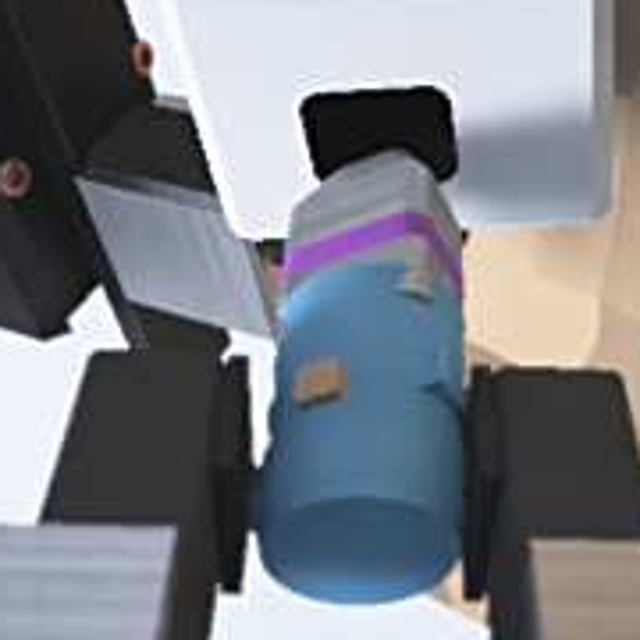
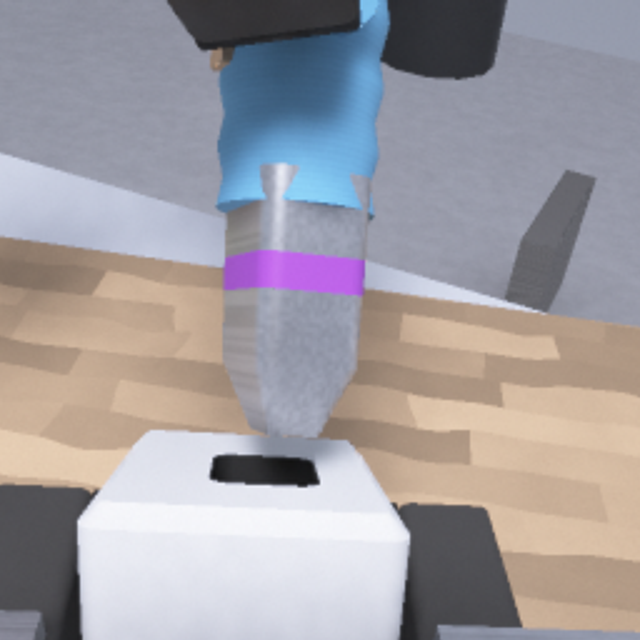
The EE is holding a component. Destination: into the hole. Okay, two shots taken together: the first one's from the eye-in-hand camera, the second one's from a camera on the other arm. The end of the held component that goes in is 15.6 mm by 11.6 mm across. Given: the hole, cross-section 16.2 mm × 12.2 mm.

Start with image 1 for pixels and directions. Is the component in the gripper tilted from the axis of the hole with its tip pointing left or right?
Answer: left
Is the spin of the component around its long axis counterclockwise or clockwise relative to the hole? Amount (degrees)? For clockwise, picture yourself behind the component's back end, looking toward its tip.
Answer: counterclockwise, 18 degrees
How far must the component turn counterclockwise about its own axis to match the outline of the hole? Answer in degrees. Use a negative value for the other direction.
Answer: -18
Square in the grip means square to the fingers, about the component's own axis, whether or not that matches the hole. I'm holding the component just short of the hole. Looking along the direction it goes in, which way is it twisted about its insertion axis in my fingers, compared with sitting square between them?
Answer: Counterclockwise
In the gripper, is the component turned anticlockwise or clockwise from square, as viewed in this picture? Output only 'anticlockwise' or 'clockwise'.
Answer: anticlockwise
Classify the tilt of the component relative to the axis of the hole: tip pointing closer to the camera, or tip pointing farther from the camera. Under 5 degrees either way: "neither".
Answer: neither
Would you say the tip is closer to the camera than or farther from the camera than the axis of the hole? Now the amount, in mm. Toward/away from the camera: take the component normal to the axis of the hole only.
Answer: farther, 2.0 mm
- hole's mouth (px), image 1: [380, 139]
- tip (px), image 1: [379, 180]
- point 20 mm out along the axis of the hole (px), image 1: [362, 264]
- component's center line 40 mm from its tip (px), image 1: [363, 473]
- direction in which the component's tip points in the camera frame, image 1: [-0.01, -0.79, 0.61]
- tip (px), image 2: [283, 432]
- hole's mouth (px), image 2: [264, 469]
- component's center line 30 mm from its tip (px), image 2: [298, 134]
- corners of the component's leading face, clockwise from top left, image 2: [247, 427], [296, 428], [321, 437], [270, 436]
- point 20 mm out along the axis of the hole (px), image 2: [272, 283]
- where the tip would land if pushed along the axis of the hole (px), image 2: [281, 470]
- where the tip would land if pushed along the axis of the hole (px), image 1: [382, 155]
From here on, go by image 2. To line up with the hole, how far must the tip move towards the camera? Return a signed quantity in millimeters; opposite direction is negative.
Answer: 0.0
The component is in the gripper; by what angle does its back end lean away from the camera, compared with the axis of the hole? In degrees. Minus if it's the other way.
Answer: 3
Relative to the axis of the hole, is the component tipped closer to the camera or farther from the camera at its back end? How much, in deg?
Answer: farther, 3 degrees
